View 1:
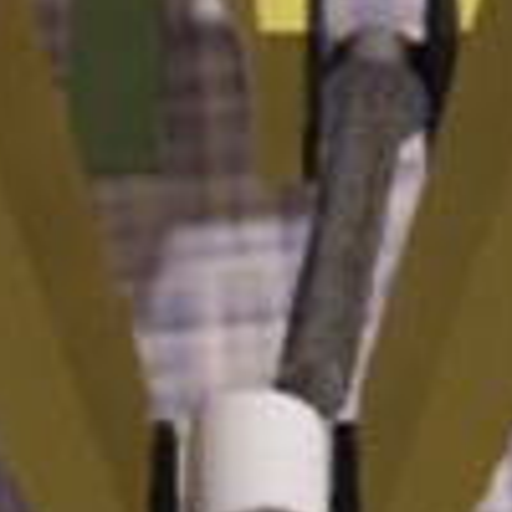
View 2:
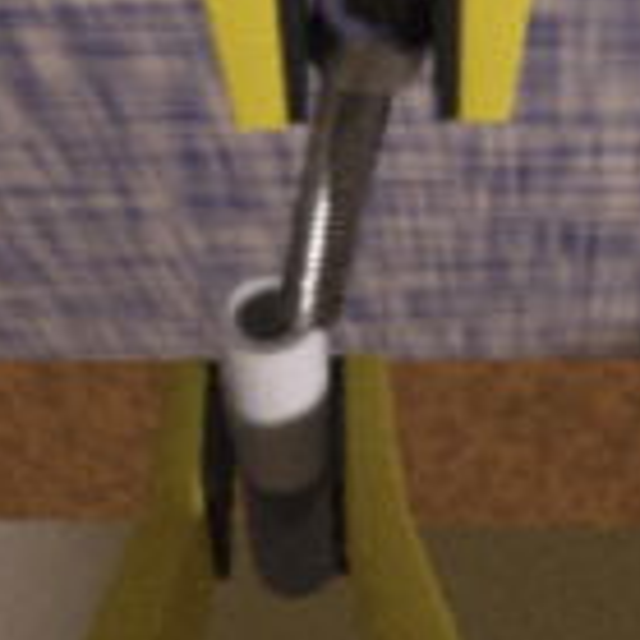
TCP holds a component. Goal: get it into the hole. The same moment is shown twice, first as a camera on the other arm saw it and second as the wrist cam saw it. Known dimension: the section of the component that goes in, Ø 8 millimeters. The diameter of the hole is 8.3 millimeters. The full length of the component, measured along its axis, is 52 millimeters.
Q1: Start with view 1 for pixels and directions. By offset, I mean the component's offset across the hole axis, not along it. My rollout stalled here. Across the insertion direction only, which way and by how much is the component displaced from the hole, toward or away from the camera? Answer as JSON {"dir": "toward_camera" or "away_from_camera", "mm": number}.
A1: {"dir": "toward_camera", "mm": 1.9}
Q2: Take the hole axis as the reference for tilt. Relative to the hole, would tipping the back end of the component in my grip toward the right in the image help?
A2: No
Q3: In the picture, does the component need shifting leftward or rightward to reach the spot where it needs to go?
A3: It needs shifting leftward.
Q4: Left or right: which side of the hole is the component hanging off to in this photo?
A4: right
